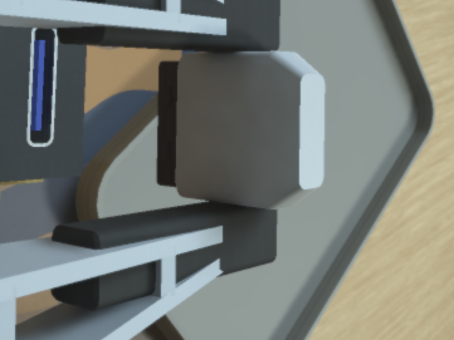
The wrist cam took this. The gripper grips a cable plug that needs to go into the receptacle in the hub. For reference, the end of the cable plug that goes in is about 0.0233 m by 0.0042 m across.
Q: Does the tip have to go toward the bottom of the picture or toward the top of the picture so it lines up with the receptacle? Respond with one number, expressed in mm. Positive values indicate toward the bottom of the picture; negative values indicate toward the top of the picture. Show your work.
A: Tip at (165, 122), receptacle at (42, 85)
Gap along the axis ≈ 31.2 mm
Pushed straight in, it lands at (65, 117)
Its miss has a component of 30.7 px toward the bottom of the picture
Scale that way ≈ 4.81 px/mm
Offset = 30.7 / 4.81 = 6.4 mm
Answer: -6.4

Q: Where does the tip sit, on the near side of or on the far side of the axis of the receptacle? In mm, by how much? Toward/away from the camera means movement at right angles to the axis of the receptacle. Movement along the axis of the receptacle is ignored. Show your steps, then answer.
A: Tip at (165, 122), receptacle at (42, 85)
Gap along the axis ≈ 31.2 mm
Pushed straight in, it lands at (65, 117)
Its miss has a component of 25.0 px to the far side
Scale that way ≈ 4.3 px/mm
Offset = 25.0 / 4.3 = 5.8 mm
Answer: far side, 5.8 mm

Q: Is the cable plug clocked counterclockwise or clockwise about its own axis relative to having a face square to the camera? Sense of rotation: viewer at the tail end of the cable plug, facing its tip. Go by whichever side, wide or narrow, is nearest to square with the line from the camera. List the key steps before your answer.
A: Across its tip, its midline runs from (164, 184) to (166, 60)
Square to the camera, that would run from (160, 185) to (170, 61)
So it's rolled about 5° counterclockwise
Answer: counterclockwise

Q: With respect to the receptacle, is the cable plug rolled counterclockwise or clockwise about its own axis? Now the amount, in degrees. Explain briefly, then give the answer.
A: Across its tip, its midline runs from (164, 184) to (166, 60)
Matched to the receptacle, that would run from (163, 184) to (167, 61)
So it's rolled about 1° counterclockwise
Answer: counterclockwise, 1 degree
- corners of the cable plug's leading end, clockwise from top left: (157, 60), (175, 61), (172, 183), (155, 185)
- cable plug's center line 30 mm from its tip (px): (287, 129)
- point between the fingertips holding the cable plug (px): (257, 125)
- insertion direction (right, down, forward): [-0.82, 0.01, 0.57]
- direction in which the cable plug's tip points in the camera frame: [-0.82, 0.01, 0.57]
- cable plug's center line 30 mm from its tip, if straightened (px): (287, 129)
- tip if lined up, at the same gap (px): (142, 87)
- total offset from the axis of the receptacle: 8.6 mm
